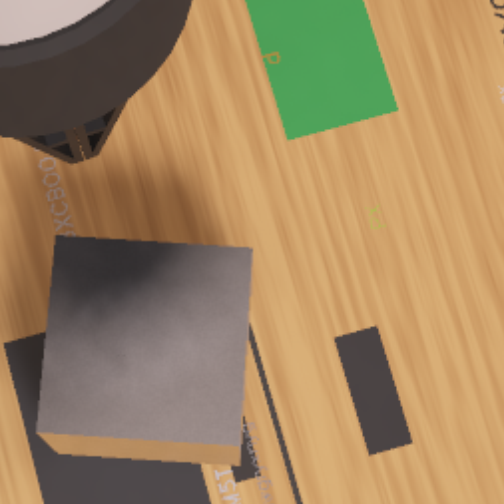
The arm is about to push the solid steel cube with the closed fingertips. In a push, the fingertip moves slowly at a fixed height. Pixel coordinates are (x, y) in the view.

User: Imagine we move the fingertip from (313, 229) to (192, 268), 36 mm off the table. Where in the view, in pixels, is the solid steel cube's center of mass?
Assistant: (151, 355)

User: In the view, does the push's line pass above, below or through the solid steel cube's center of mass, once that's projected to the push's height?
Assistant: Above it

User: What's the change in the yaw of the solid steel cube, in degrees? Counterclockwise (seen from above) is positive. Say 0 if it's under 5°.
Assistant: 15
